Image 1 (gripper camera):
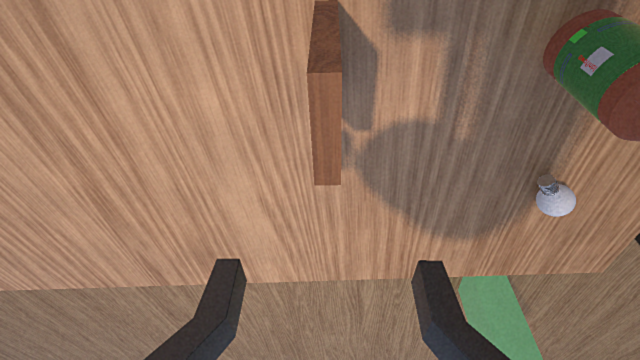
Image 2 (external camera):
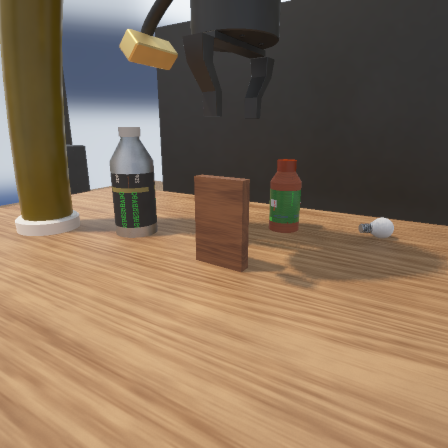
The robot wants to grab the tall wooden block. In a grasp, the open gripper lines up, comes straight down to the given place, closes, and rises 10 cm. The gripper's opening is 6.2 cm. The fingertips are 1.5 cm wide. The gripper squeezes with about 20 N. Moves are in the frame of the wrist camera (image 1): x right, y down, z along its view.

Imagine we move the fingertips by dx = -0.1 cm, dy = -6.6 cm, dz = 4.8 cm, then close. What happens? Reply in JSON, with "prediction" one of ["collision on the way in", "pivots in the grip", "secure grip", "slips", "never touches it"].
{"prediction": "secure grip"}

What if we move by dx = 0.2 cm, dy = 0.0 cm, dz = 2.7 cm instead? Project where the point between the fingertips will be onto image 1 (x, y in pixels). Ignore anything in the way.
(330, 254)

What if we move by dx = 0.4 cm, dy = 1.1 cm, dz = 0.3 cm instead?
(339, 299)
